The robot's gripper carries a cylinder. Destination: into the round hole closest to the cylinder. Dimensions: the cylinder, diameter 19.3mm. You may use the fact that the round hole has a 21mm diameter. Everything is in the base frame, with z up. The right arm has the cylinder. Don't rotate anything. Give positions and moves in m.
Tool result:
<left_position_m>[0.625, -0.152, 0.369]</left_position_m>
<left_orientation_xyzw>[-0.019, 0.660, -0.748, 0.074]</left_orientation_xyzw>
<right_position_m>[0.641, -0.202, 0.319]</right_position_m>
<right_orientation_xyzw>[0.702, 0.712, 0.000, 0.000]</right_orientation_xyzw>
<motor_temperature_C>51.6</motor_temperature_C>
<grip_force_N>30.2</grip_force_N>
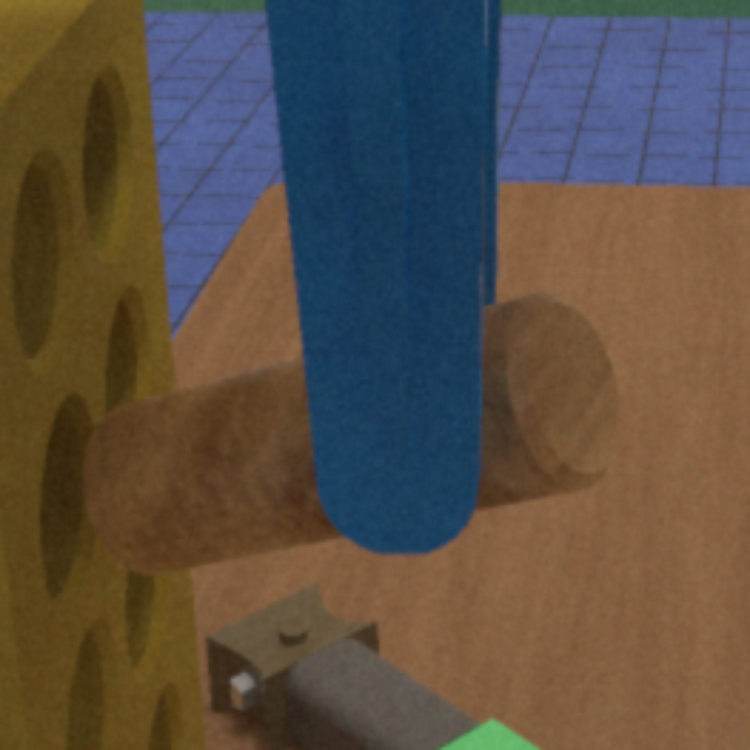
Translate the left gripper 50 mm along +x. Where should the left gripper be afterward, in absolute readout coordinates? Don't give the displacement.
[0.675, -0.152, 0.369]
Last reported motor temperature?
51.6 C
